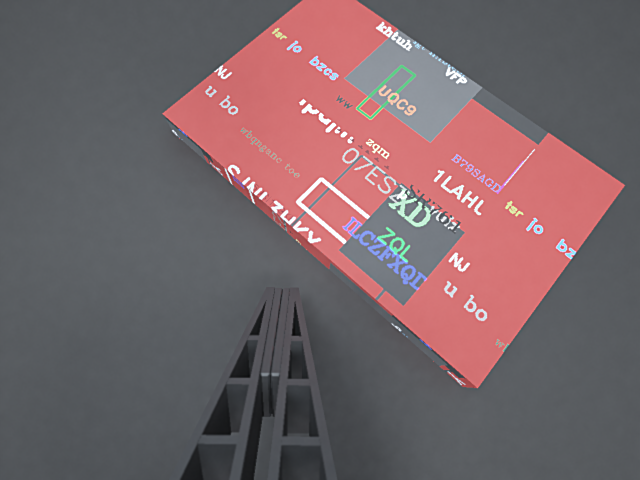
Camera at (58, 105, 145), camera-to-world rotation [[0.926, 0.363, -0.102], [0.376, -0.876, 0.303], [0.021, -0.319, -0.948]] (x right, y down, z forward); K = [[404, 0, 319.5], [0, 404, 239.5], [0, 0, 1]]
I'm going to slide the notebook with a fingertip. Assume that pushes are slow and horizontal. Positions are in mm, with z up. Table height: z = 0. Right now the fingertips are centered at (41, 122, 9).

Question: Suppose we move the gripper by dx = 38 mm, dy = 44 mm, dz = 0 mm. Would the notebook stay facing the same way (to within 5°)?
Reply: No.

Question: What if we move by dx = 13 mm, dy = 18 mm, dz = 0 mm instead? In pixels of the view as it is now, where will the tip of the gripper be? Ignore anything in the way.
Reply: (336, 272)

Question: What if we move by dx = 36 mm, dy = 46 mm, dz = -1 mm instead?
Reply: (424, 228)

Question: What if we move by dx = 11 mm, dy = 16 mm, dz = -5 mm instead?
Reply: (330, 277)

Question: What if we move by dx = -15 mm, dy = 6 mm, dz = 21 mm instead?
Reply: (241, 256)
